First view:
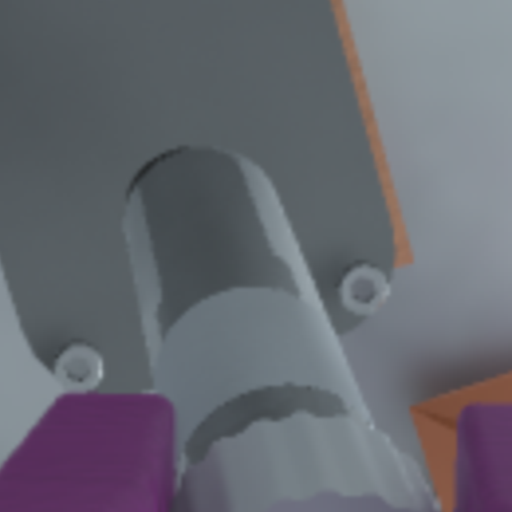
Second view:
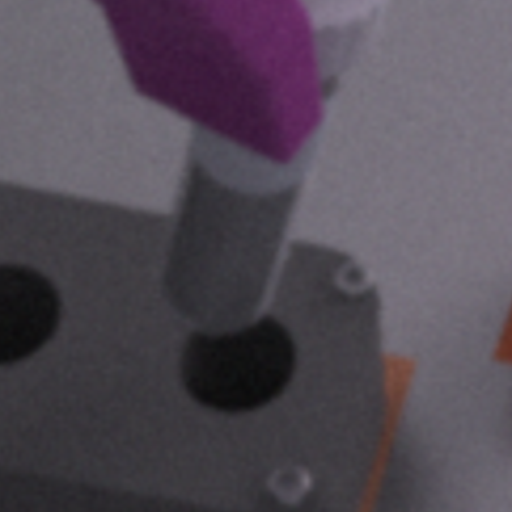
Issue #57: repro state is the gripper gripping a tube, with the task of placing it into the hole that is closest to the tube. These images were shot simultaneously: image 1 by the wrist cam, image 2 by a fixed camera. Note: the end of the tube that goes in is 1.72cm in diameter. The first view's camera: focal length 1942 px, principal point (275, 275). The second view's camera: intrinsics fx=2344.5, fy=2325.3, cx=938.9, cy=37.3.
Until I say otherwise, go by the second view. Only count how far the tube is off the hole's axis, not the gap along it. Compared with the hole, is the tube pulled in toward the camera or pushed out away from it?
Pushed out
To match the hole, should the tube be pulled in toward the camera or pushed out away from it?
Pulled in
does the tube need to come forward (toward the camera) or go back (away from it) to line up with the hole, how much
forward, 3.6 mm
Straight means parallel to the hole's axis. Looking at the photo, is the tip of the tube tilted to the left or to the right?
To the left.
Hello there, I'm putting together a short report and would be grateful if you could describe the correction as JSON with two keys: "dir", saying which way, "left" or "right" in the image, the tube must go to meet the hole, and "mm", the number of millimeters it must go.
{"dir": "right", "mm": 1.6}
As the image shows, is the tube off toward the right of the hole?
No
